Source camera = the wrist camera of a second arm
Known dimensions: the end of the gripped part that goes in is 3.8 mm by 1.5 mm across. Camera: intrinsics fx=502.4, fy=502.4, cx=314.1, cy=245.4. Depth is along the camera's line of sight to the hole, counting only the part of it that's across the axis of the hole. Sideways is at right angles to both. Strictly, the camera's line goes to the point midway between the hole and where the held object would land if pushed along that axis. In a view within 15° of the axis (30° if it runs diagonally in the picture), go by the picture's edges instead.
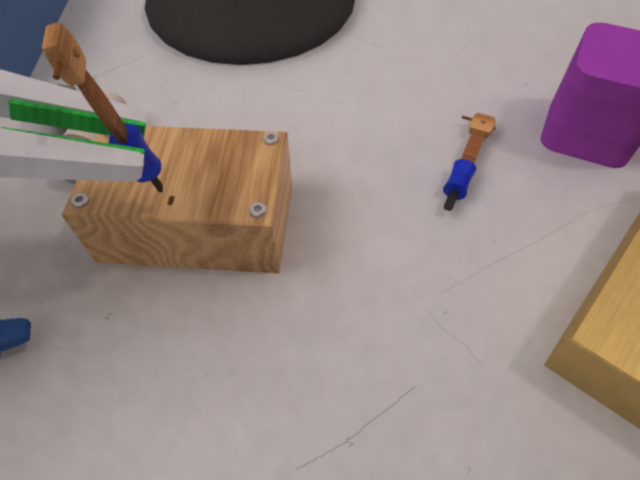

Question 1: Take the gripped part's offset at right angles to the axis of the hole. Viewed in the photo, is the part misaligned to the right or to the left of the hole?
Left
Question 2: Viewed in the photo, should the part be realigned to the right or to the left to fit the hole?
Right
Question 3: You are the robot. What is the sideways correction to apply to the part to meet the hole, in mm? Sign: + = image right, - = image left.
+1.5 mm
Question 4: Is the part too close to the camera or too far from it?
Too close
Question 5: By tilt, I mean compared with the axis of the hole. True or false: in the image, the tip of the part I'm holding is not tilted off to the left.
True
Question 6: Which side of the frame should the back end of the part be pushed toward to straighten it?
Right
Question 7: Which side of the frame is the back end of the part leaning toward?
Left
